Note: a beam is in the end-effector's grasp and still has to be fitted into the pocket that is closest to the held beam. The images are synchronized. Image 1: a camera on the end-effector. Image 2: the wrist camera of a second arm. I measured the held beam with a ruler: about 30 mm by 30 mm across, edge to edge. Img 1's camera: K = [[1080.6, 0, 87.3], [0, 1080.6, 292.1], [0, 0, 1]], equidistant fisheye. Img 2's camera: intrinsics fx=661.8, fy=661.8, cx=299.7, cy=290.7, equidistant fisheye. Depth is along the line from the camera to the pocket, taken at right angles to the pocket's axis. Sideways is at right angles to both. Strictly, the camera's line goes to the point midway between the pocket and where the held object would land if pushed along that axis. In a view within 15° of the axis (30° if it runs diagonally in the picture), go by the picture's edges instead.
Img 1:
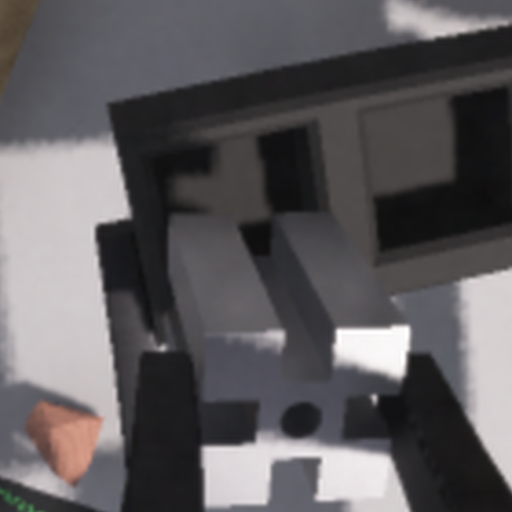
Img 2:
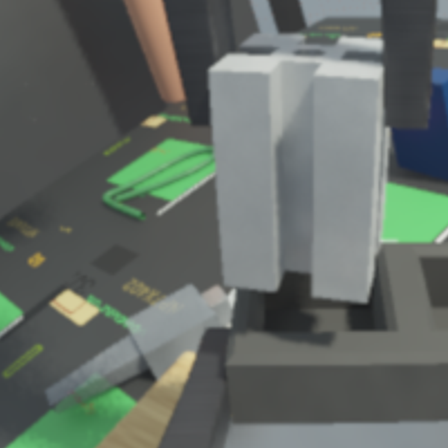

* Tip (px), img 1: (247, 289)
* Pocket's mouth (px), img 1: (243, 216)
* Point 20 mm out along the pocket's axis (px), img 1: (263, 262)
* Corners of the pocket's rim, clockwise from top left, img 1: (151, 161), (309, 128), (327, 268), (180, 300)
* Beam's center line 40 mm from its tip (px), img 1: (292, 399)
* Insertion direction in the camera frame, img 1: [-0.05, -0.47, 0.88]
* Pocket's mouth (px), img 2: (320, 285)
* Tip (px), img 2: (308, 256)
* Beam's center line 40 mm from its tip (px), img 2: (309, 82)
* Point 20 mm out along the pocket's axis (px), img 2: (321, 215)
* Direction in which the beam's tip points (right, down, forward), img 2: [0.00, 0.82, 0.57]
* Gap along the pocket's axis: 14.2 mm
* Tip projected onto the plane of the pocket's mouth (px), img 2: (308, 305)
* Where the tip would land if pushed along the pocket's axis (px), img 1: (234, 255)
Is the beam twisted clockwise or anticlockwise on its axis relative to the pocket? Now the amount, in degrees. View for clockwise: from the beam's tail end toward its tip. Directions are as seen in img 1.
Clockwise, 12.1°
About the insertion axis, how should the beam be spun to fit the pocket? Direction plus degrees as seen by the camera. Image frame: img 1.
CCW 12.1°
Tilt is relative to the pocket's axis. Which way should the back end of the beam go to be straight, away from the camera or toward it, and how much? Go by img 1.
Away from the camera, 2.9 degrees.
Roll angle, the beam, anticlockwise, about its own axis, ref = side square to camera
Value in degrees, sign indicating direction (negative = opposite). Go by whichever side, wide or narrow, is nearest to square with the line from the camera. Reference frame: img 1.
-23.7
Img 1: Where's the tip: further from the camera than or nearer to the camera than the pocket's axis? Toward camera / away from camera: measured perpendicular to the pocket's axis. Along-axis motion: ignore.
Further
